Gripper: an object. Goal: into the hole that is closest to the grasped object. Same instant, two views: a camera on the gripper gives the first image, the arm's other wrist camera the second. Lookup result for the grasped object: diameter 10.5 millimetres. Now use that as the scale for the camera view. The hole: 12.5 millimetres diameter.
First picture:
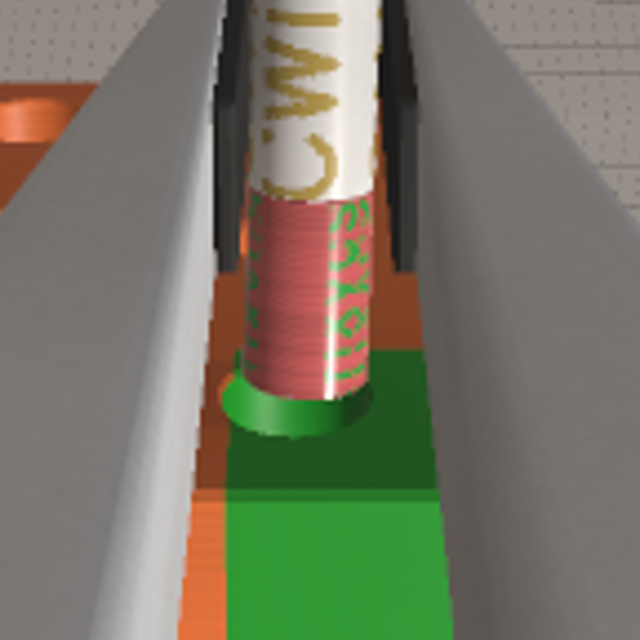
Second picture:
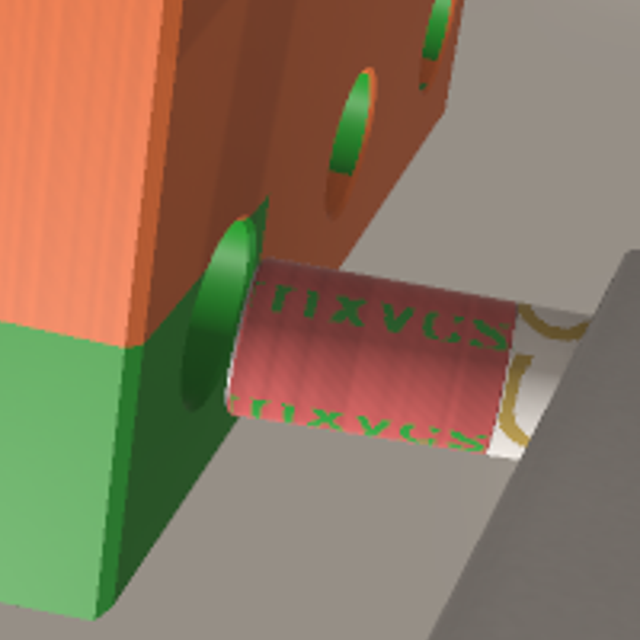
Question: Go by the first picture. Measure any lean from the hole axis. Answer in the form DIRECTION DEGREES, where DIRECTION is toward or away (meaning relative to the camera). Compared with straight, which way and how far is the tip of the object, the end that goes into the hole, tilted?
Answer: toward 8.6
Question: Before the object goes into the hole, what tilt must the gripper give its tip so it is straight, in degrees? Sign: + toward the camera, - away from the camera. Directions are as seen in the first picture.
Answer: -8.6°
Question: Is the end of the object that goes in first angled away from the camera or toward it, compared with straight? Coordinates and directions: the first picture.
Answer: toward
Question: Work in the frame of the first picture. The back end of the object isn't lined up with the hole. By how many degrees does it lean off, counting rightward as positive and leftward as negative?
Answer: +1.8°
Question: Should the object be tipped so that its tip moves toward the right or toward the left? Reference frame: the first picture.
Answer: Its tip should move toward the right.
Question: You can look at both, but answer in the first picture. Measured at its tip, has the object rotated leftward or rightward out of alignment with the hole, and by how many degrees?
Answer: Leftward, 1.8°
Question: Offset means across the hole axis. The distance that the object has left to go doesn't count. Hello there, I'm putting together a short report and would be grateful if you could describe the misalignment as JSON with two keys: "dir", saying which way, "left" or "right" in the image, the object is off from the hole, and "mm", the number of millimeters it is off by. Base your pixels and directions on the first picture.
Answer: {"dir": "right", "mm": 0.8}
